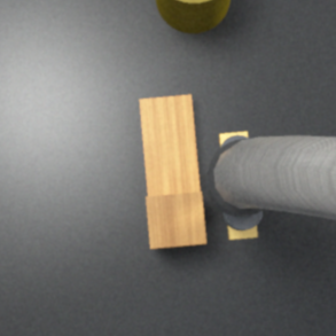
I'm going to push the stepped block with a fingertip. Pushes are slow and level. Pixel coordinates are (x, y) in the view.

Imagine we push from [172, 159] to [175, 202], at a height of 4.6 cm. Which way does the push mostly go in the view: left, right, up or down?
down

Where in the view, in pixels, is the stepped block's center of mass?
[174, 196]

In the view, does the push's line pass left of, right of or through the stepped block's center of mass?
Through it

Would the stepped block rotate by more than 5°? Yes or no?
No
